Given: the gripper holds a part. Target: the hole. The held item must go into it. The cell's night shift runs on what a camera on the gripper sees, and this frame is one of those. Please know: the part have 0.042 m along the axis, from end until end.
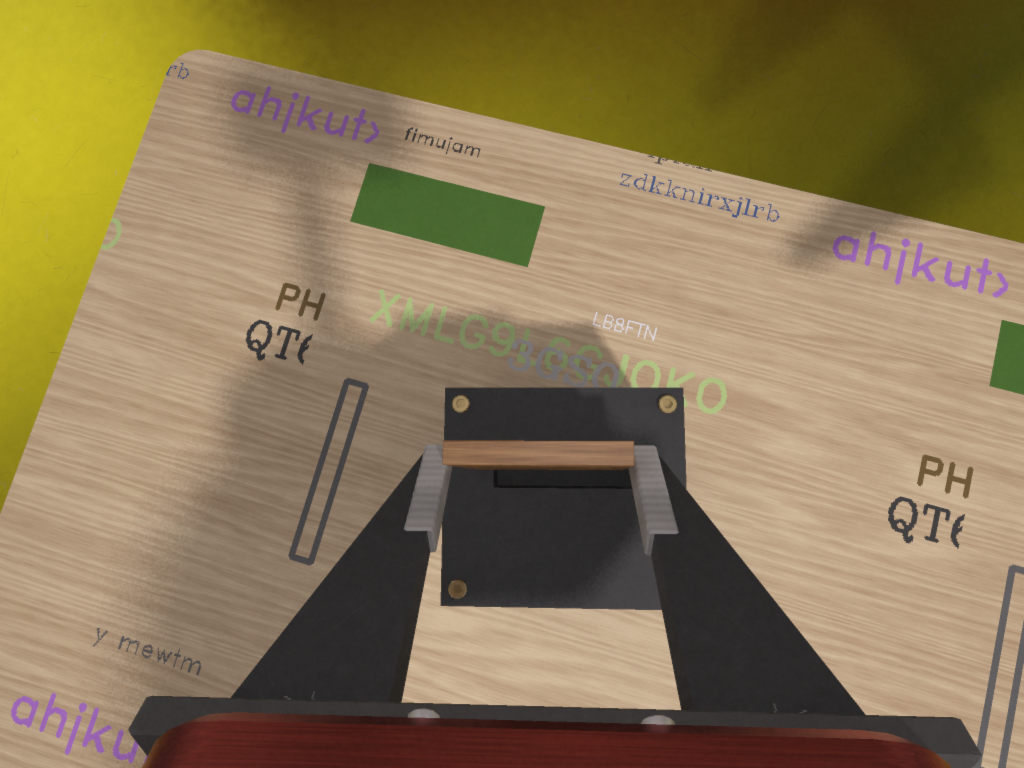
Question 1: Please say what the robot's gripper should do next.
Tilt the part's back end 3.6° to the right and 2.6° toward the bottom of the picture, pivoting on its leading end. Shift the part 7.9 mm to the right and 4.9 mm toward the bottom of the picture. Then guide it straight in.
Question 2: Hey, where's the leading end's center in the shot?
(545, 460)
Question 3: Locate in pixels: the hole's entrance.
(570, 475)
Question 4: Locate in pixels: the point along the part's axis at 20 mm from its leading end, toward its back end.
(541, 457)
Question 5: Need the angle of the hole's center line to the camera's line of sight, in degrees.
3.5
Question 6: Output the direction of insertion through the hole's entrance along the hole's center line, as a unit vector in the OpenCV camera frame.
[0.05, 0.13, 0.99]
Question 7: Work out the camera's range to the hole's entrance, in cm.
18.7 cm
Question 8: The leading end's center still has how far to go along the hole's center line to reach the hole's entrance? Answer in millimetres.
Unclear when looking along the axis: probably 0 to 10 mm. A side view would help.
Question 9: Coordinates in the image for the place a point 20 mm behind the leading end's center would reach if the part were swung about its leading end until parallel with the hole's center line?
(546, 460)
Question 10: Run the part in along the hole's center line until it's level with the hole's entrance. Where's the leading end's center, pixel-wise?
(545, 460)
